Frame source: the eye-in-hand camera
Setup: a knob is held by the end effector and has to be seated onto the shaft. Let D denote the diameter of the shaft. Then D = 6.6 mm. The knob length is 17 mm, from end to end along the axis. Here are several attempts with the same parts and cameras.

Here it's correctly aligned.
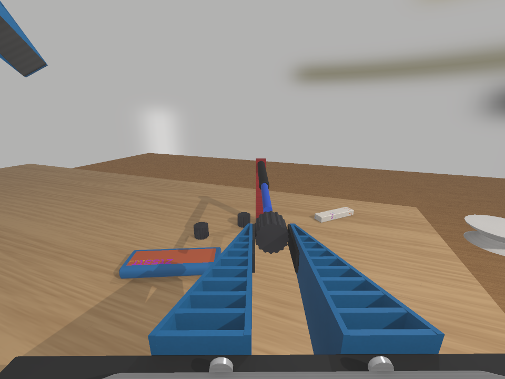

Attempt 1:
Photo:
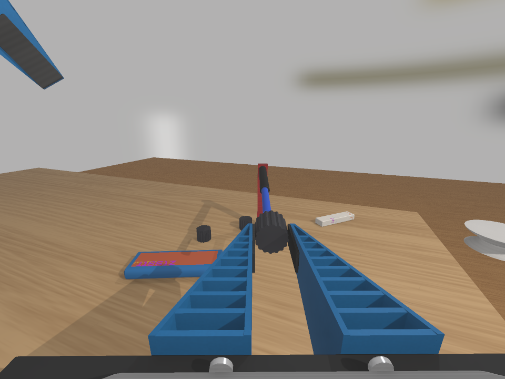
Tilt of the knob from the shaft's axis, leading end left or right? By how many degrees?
0.6° right
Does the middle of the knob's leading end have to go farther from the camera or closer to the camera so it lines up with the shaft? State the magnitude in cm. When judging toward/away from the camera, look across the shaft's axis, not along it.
0.49 cm farther
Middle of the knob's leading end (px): (270, 223)
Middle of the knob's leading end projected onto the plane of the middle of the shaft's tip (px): (268, 207)

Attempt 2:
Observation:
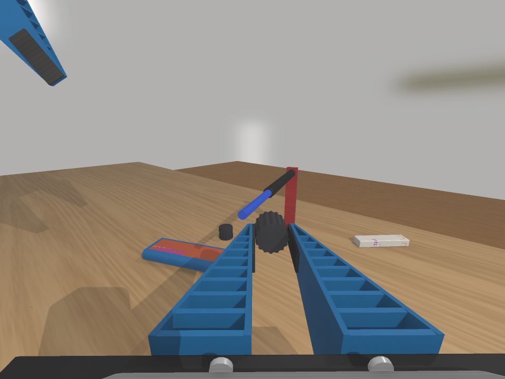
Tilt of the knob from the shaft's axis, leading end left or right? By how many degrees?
21.1° left
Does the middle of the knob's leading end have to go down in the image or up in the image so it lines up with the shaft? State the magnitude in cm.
0.09 cm up
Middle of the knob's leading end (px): (270, 224)
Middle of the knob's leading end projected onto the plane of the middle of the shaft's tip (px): (273, 220)

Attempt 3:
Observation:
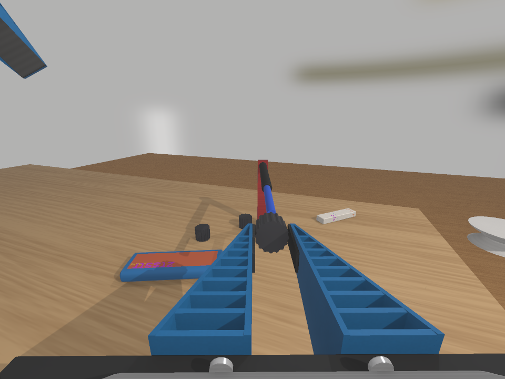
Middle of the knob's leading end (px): (270, 226)
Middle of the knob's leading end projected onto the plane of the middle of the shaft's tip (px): (268, 214)

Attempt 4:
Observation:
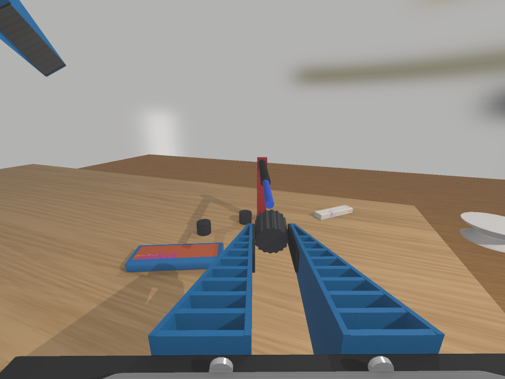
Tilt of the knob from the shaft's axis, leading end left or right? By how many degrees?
3.5° right
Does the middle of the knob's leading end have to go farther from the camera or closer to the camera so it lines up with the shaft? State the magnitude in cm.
0.07 cm farther
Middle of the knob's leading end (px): (270, 222)
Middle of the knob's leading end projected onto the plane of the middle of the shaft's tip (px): (267, 204)

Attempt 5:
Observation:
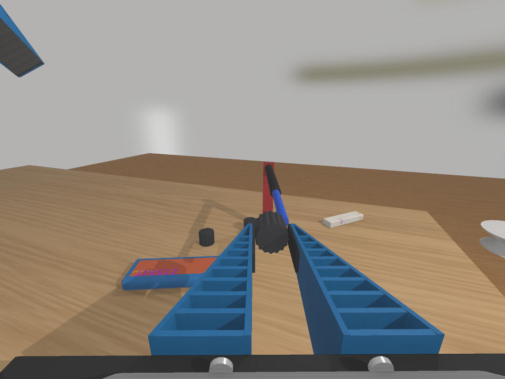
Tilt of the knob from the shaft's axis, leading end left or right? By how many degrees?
0.1° left
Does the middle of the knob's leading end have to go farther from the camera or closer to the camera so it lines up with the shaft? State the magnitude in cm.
0.41 cm farther
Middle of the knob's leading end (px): (269, 224)
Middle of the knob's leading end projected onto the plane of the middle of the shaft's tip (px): (269, 219)

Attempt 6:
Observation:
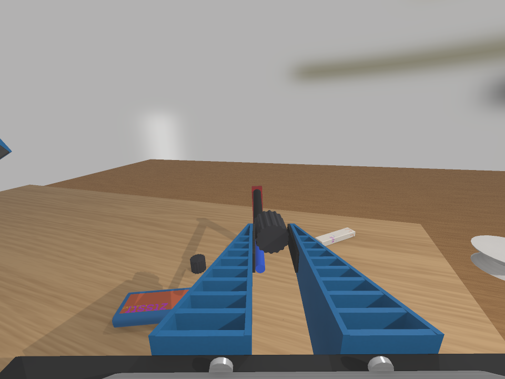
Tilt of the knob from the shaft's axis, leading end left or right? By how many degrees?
4.6° left
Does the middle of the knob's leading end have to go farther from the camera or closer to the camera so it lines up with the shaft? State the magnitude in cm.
3.39 cm farther
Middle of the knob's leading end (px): (268, 223)
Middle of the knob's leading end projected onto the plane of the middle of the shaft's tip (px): (268, 222)
